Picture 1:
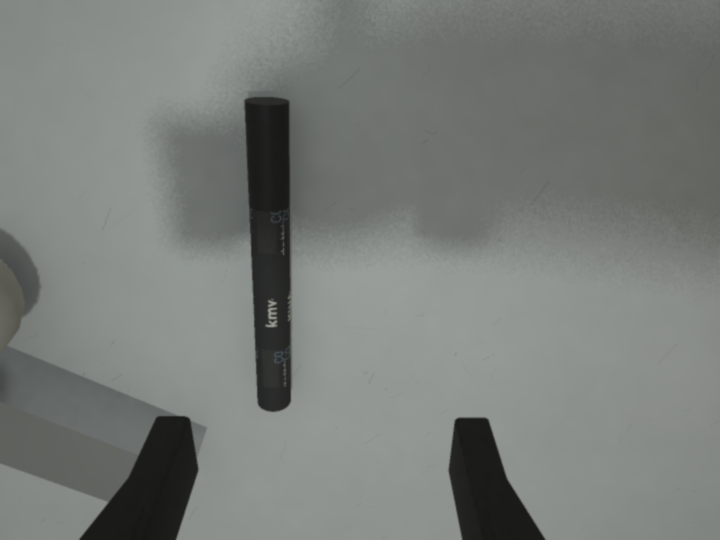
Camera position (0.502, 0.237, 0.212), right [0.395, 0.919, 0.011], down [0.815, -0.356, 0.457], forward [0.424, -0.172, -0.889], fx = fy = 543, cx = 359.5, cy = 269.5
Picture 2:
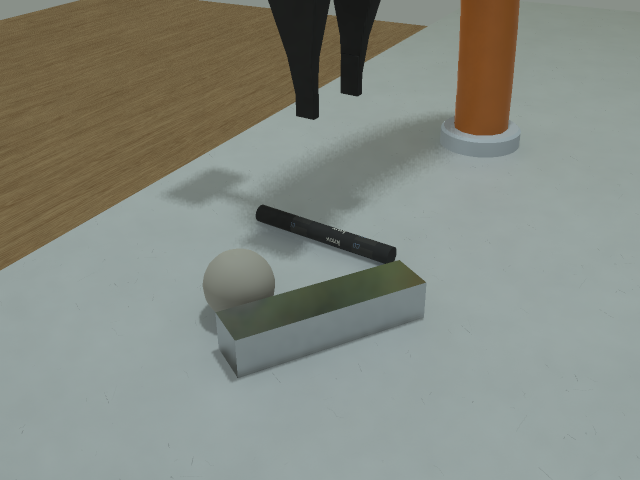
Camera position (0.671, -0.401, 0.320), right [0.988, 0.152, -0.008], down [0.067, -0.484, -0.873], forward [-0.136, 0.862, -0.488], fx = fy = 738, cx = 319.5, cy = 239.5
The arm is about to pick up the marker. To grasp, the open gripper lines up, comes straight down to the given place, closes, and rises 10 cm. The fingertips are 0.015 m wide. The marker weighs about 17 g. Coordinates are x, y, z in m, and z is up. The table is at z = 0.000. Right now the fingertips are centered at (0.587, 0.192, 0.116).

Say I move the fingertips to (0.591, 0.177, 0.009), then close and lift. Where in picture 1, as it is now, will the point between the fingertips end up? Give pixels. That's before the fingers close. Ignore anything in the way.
(308, 272)

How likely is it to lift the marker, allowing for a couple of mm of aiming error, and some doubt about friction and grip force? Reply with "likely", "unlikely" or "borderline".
borderline

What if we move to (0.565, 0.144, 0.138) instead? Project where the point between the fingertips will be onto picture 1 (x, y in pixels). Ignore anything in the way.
(53, 522)

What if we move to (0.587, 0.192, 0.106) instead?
(325, 414)

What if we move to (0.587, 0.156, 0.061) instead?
(235, 355)
